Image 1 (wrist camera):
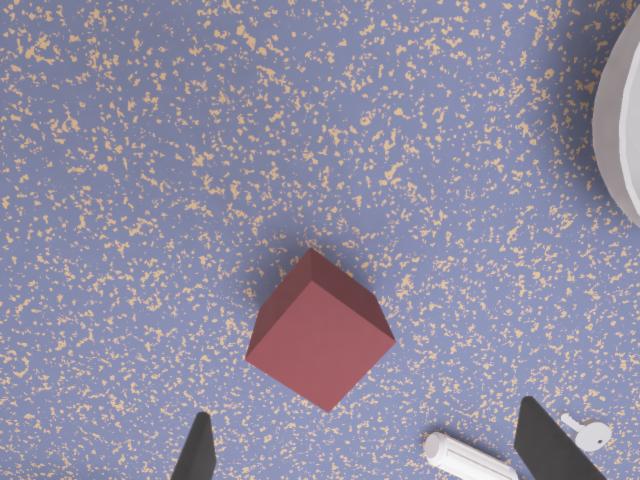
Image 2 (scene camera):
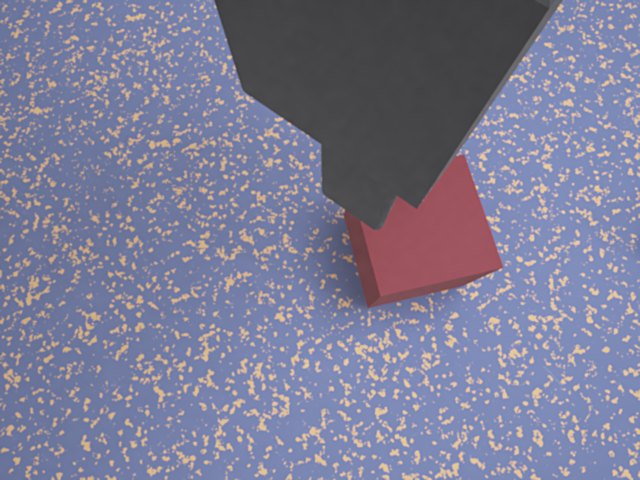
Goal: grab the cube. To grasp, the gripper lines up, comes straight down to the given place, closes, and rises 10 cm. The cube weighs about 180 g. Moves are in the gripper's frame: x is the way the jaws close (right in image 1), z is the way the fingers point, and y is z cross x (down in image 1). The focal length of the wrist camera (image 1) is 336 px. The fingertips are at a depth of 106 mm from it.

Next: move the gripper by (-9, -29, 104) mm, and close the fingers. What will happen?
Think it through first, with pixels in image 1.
Open fingertips: (239, 249) and (401, 243)
Their height above the table: 27 mm
Way in: clear.
The fingers overlap it by 32 mm from their tips.
They meet a corner or a slope.
That's too steep for friction to hold.
Answer: It slips out as the fingers close.
